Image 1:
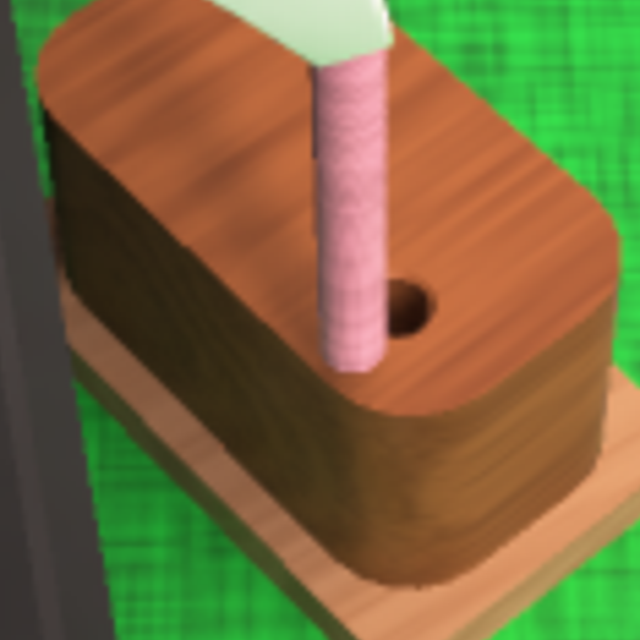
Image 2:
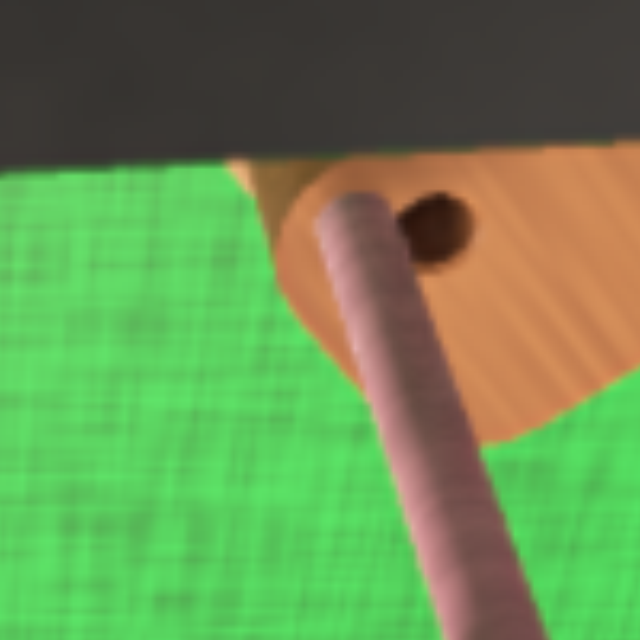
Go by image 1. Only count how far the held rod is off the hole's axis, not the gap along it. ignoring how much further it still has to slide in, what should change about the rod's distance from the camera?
make it farther
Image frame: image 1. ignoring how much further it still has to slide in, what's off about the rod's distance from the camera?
it's too close
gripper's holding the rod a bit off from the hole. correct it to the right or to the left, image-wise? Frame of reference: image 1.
to the right
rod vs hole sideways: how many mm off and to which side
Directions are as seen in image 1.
3.4 mm, left
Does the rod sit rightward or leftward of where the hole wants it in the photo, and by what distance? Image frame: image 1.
Leftward, 3.4 mm
